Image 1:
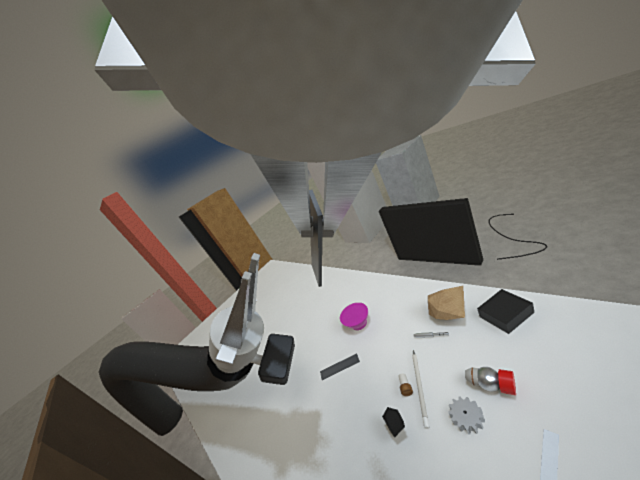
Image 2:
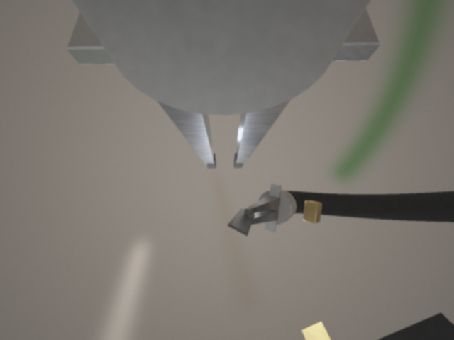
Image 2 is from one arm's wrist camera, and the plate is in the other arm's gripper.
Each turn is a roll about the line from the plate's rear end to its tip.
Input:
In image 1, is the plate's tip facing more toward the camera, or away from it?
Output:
away

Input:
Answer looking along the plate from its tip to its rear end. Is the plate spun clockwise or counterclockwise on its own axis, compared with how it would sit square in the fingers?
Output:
clockwise

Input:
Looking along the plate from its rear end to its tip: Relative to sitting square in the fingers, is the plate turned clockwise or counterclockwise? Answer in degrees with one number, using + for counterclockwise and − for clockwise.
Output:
16

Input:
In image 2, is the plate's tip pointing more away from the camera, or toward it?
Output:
toward
